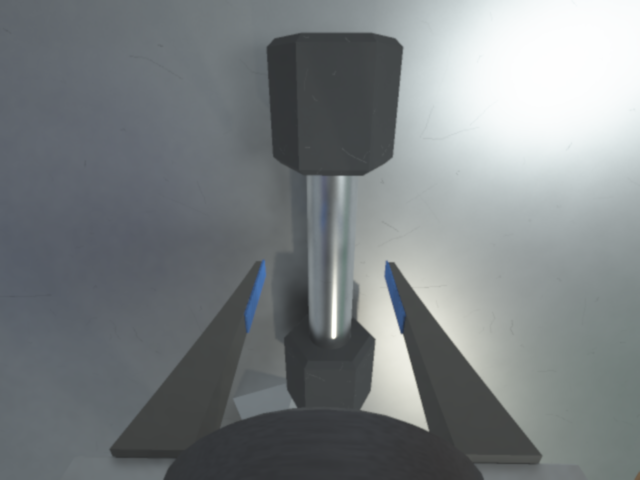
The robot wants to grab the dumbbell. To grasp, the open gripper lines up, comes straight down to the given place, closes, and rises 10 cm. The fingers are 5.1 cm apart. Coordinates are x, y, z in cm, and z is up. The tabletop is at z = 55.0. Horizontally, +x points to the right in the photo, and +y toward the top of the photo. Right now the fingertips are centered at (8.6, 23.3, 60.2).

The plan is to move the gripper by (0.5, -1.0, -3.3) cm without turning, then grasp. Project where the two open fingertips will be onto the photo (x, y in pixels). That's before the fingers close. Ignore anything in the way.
(286, 252) and (383, 253)

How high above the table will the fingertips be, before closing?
2.0 cm

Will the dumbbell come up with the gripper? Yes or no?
Yes
